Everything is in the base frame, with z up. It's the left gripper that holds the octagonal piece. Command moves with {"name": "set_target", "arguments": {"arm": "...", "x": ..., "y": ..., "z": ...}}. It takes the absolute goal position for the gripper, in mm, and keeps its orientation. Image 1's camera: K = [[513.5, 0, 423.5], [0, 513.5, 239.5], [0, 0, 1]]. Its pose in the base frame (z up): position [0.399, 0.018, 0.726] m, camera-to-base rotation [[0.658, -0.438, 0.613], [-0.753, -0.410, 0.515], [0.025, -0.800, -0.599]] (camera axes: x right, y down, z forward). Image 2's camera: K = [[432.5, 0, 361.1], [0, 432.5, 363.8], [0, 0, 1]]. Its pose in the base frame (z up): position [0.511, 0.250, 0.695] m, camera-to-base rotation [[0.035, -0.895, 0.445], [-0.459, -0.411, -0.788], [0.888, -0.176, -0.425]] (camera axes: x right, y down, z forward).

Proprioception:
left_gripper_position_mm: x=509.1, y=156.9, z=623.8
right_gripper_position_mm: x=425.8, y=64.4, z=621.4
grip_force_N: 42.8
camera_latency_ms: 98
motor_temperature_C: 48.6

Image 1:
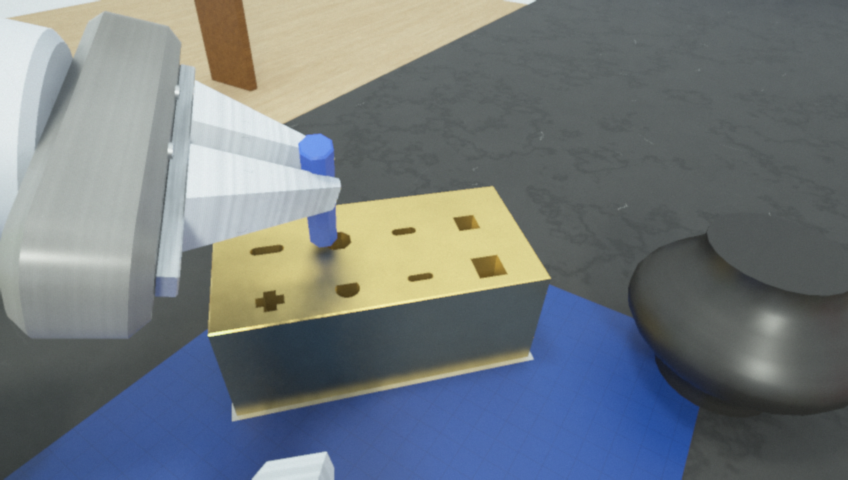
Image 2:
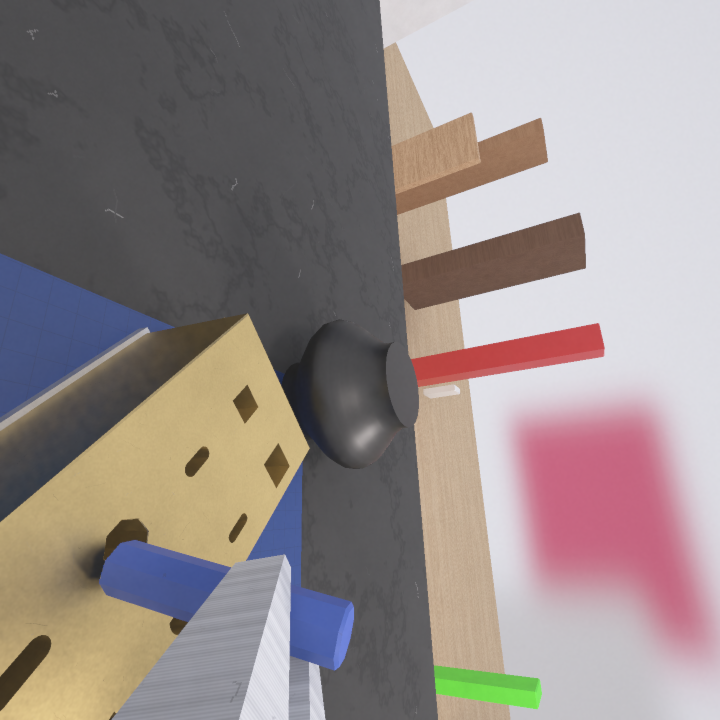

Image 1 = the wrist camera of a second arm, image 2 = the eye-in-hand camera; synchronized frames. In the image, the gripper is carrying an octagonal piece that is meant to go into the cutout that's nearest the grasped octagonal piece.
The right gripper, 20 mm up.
{"name": "set_target", "arguments": {"arm": "right", "x": 425.8, "y": 64.4, "z": 641.4}}
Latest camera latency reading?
98 ms
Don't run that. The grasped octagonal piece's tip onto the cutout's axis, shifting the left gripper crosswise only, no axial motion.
{"name": "set_target", "arguments": {"arm": "left", "x": 514.2, "y": 153.3, "z": 623.8}}
